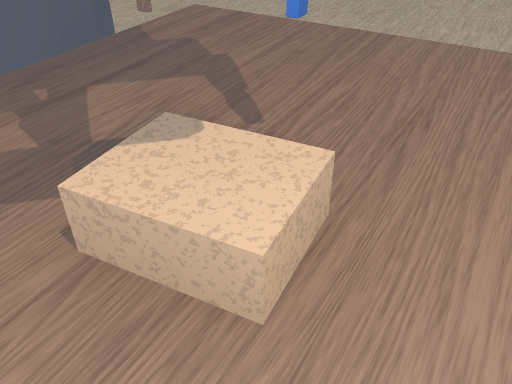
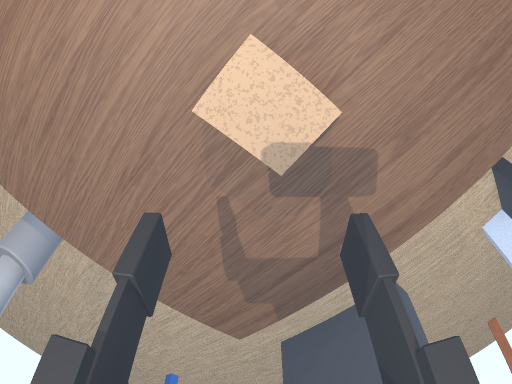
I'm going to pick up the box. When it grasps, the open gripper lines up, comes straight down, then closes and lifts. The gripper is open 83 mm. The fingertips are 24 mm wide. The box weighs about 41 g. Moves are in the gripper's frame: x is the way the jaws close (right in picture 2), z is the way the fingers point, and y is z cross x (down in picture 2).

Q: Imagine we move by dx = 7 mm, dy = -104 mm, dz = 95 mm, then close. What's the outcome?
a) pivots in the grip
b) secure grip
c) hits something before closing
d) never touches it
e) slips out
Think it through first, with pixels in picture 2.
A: Open fingertips: (203, 13) and (328, 15)
Their height above the table: 22 mm
Way in: clear.
Between the pads: nothing. They close 5 mm to the side of it.
Answer: d
